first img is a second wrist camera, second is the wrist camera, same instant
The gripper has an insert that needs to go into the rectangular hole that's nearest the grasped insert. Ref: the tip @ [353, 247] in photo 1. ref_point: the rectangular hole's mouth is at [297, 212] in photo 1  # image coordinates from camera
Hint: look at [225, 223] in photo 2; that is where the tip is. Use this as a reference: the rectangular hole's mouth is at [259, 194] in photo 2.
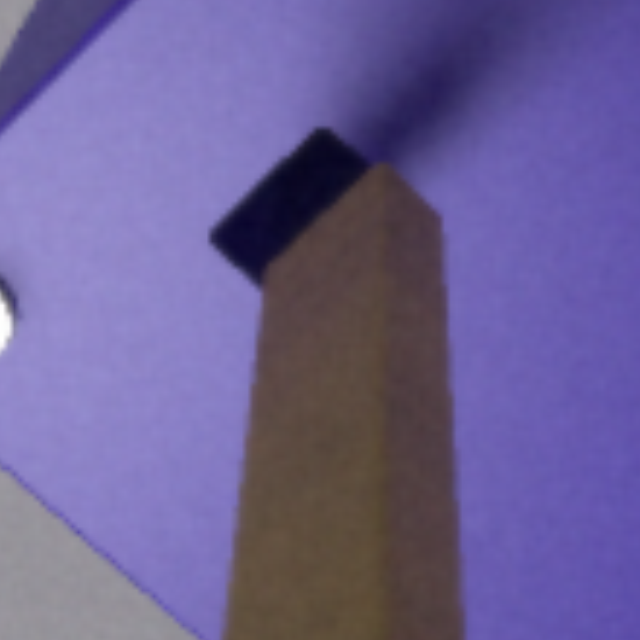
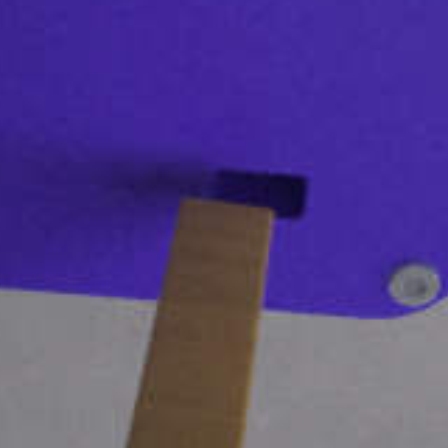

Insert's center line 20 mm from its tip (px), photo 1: [347, 412]
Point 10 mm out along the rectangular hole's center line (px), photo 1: [279, 291]
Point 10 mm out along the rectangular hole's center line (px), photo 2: [258, 259]
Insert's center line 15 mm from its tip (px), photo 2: [205, 331]
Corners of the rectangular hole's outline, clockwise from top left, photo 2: [214, 168], [309, 176], [303, 220], [210, 212]
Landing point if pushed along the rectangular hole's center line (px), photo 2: [227, 177]
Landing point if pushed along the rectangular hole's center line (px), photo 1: [363, 191]
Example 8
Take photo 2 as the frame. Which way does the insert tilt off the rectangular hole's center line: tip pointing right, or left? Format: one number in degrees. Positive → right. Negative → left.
4.0
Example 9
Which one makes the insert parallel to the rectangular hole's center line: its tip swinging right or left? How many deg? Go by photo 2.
4.0° left
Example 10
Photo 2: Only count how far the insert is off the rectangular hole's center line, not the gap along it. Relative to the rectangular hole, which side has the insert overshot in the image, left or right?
Left
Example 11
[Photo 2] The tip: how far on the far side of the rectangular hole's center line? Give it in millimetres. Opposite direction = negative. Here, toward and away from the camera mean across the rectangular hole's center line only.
-1.7
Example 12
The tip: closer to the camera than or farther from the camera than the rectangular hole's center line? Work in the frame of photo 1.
Closer
